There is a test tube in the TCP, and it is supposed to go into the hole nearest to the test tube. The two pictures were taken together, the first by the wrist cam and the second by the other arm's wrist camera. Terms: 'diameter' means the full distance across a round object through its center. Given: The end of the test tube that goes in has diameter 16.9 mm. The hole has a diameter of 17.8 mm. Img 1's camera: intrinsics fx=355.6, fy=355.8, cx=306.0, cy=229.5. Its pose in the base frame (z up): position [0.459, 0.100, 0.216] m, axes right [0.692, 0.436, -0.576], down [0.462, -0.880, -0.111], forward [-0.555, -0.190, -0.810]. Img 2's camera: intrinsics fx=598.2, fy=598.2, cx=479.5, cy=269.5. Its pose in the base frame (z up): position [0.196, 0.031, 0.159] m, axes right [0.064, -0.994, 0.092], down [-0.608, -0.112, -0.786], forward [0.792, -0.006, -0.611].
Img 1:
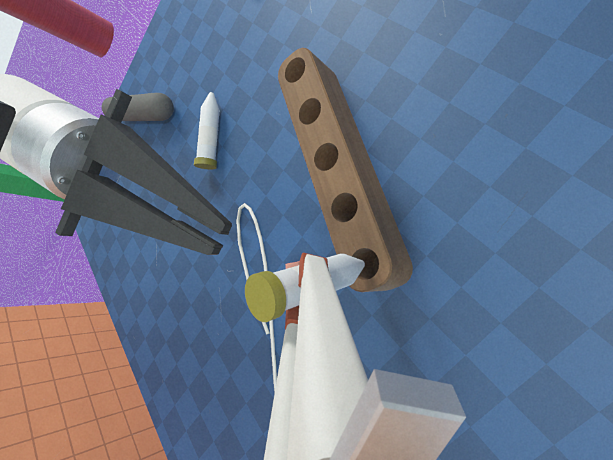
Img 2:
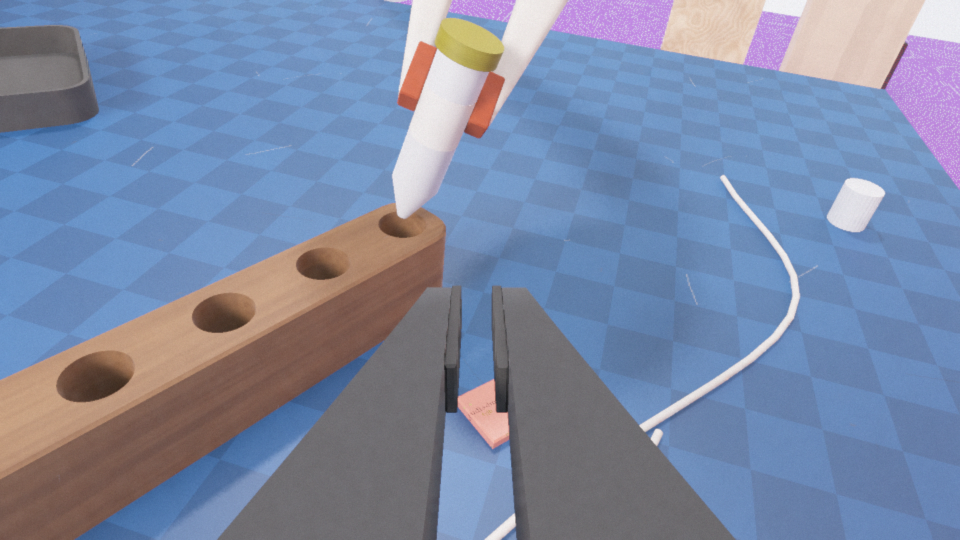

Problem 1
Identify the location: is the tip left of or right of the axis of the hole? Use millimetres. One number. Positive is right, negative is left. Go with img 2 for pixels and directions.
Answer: 0.1
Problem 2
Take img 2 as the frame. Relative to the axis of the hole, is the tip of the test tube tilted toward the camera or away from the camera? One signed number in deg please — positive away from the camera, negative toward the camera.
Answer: 5
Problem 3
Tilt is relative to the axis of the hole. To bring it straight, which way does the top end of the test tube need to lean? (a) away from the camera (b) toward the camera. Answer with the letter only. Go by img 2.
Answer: a
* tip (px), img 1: (361, 264)
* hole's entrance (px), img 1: (364, 263)
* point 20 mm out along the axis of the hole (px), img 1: (347, 262)
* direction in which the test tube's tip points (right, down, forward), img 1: [0.70, -0.13, 0.70]
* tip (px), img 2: (402, 214)
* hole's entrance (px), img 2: (402, 224)
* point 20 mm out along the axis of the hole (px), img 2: (403, 176)
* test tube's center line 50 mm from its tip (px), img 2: (449, 95)
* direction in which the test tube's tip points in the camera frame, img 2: [-0.37, 0.70, 0.61]
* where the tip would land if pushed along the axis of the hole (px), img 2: (402, 223)
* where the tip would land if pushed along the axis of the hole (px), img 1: (364, 264)
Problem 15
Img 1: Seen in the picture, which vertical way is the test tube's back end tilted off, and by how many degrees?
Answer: Down, 14°
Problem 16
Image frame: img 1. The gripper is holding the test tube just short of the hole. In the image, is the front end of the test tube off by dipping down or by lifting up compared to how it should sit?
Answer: up
